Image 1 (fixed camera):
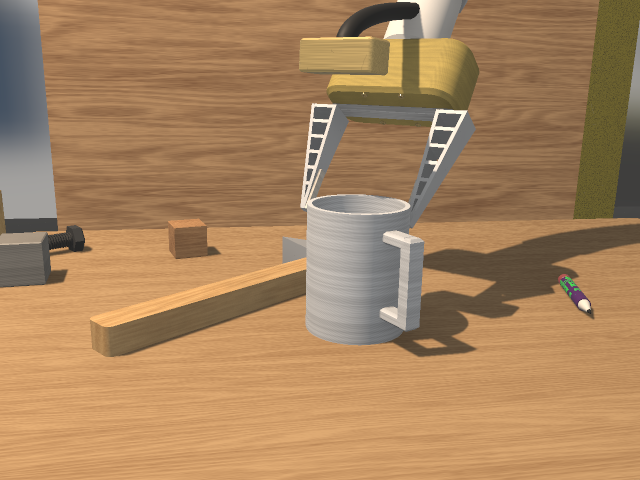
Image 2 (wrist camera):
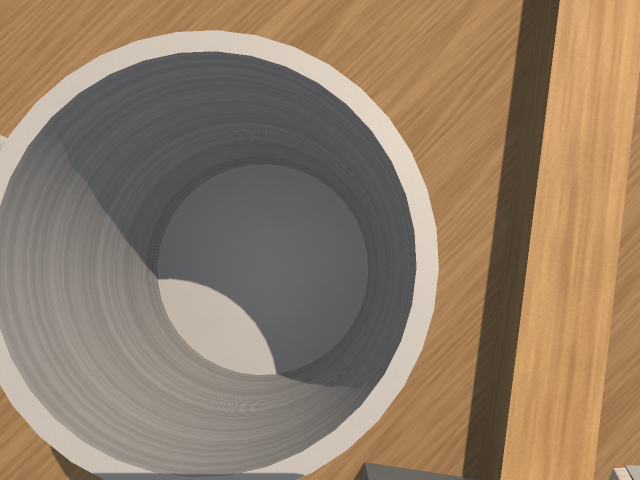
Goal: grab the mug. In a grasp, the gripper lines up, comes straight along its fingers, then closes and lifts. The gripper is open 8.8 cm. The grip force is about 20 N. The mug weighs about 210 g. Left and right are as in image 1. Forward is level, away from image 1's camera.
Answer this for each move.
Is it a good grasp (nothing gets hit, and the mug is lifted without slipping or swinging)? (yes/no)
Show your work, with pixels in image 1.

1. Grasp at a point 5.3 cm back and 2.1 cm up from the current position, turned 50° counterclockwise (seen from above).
Open fingertips: (298, 207) and (414, 202)
Their height above the table: 9.3 cm
Way in: clear.
The fingers overlap it by 0.3 cm from their tips.
Width at the pads: 7.2 cm
Once gripped, the pads press on it about 5° from head-on.
Weight: about 210 g
Center of mass: (361, 276)
The pads can hold that.
Answer: yes
